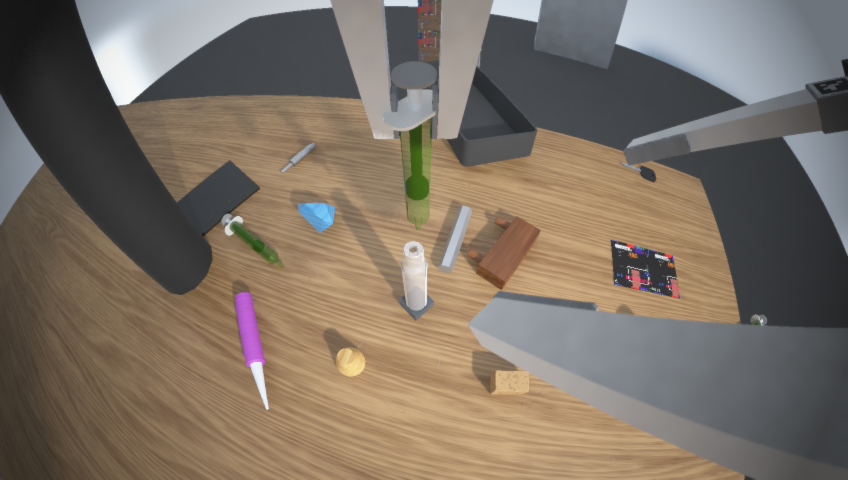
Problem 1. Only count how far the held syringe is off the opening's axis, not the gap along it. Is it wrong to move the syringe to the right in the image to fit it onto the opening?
Yes
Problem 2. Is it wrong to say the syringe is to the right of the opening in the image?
No
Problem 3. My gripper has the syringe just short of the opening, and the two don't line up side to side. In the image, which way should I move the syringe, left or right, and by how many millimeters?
Left, 3.7 mm
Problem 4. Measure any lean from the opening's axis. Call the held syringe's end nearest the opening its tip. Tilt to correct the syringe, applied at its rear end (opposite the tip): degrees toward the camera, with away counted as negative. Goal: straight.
-9°
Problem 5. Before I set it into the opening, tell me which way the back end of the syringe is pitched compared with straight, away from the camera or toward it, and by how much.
Toward the camera by 9°
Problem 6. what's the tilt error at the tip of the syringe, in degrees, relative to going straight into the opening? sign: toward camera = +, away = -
-9°
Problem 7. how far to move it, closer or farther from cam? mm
closer, 6.2 mm
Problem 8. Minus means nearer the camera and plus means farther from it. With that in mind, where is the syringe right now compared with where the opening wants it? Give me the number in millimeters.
+6.2 mm
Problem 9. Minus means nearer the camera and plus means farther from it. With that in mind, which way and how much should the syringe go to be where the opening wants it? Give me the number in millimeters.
-6.2 mm
